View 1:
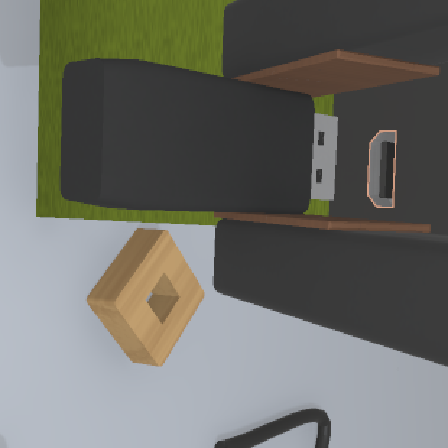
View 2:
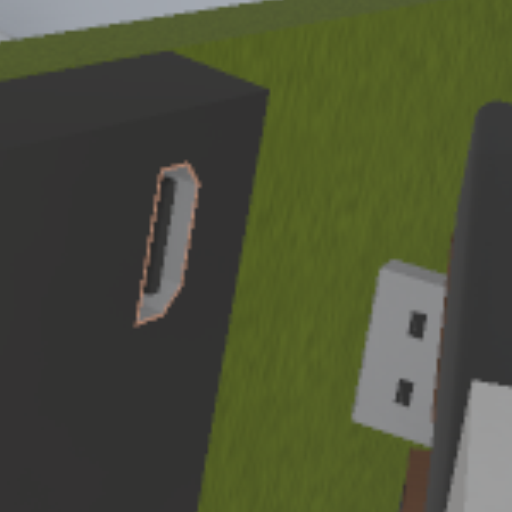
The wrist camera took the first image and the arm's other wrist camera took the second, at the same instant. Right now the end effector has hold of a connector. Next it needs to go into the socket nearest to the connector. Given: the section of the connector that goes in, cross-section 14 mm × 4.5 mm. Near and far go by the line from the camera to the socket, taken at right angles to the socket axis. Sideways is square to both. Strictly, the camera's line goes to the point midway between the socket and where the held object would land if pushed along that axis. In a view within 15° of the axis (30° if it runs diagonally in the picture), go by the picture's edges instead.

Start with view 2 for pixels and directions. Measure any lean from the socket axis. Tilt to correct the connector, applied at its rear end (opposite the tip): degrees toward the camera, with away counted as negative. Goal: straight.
12°

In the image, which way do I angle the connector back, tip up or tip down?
Tip up
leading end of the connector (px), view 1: (326, 159)
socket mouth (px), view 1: (381, 169)
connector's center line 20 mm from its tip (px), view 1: (240, 149)
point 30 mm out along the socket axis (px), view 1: (308, 155)
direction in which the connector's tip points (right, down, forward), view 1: [0.66, -0.02, 0.75]
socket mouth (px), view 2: (169, 241)
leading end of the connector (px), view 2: (374, 335)
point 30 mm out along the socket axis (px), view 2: (434, 363)
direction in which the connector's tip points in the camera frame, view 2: [-0.93, -0.23, 0.27]
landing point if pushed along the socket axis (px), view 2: (169, 241)
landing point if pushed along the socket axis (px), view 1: (381, 169)
